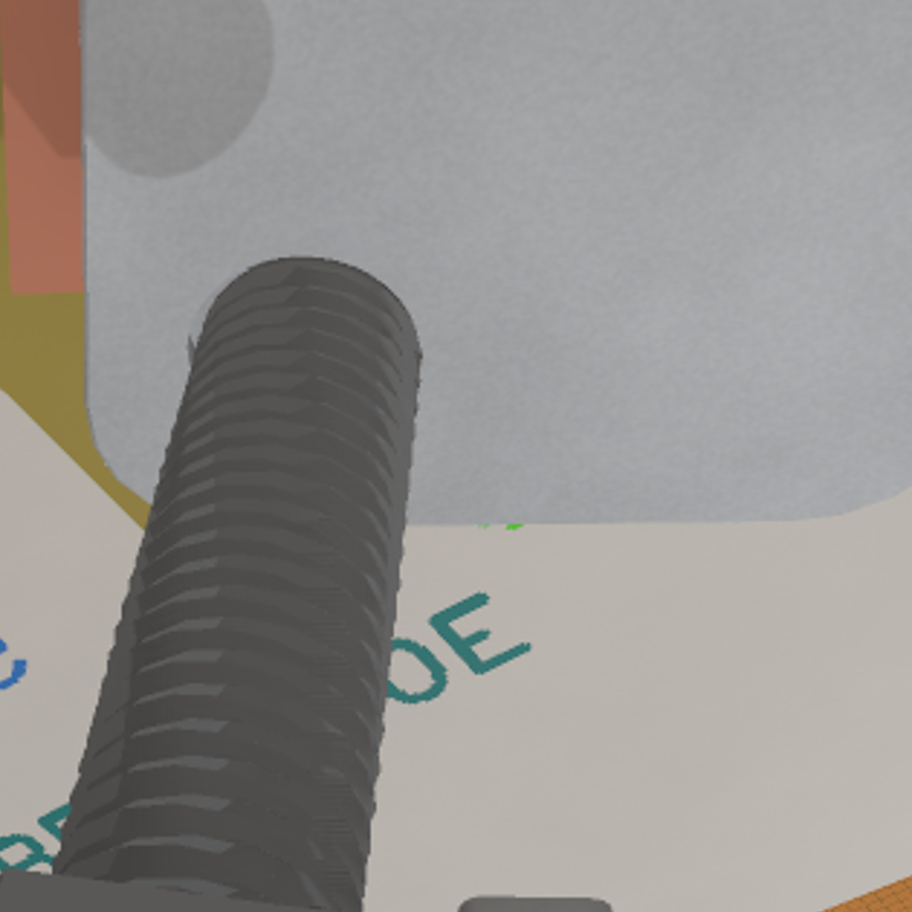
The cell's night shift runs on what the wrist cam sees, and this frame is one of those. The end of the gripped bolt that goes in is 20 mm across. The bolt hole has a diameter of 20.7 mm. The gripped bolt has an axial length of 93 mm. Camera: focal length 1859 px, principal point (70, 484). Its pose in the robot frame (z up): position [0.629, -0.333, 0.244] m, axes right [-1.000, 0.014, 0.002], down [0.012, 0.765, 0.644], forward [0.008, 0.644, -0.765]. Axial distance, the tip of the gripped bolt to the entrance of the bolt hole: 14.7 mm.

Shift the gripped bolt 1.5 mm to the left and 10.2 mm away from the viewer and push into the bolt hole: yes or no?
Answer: No. Swing the gripped bolt's tail end 11 deg to the right and 4 deg away from the viewer, pivoting on its leading end. Then make that move, and push it straight in.
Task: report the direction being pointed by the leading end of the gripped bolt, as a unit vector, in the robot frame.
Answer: [-0.20, 0.03, -0.98]
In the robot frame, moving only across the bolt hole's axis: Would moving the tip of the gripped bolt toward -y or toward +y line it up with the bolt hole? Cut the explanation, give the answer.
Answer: +y
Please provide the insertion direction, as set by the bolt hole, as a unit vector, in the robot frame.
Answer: [0.00, 0.00, -1.00]
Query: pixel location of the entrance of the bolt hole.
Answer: (292, 345)
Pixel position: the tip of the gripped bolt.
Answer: (310, 347)
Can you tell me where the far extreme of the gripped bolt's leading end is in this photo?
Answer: (322, 430)
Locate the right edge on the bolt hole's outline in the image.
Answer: (397, 326)
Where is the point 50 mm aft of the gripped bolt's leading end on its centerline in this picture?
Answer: (233, 754)
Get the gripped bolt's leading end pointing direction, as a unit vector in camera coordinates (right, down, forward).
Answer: [0.20, -0.61, 0.77]
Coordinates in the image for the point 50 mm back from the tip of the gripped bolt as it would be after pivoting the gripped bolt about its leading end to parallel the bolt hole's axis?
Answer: (383, 780)
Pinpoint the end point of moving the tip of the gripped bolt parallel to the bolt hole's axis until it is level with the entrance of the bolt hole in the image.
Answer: (294, 256)
